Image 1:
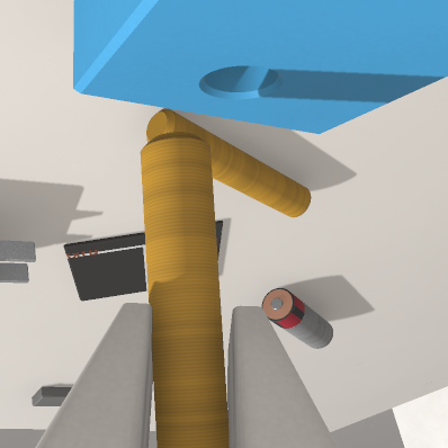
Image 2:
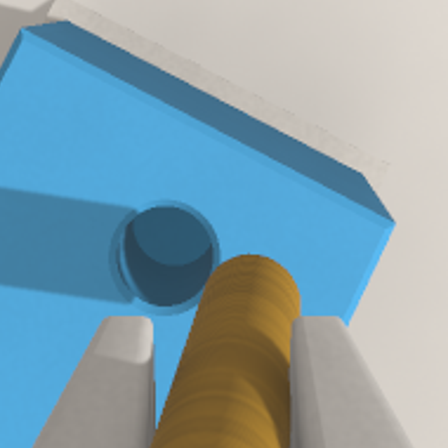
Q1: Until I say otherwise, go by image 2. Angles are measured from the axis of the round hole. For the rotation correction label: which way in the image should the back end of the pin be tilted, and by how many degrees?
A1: Right, 4°
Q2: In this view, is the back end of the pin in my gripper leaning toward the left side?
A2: Yes
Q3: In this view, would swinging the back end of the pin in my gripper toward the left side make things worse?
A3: Yes
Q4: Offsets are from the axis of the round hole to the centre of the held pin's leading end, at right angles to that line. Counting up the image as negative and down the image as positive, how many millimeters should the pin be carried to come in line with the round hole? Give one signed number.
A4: -2.4 mm
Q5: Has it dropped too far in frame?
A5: Yes
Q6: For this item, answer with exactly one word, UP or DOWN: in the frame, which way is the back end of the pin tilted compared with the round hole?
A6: DOWN
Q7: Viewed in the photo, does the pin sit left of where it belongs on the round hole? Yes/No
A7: No
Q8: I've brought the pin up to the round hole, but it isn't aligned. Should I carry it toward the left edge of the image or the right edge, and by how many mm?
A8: The left edge, 9.4 mm
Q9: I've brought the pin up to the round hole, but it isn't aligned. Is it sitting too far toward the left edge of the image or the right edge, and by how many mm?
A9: The right edge, 9.4 mm
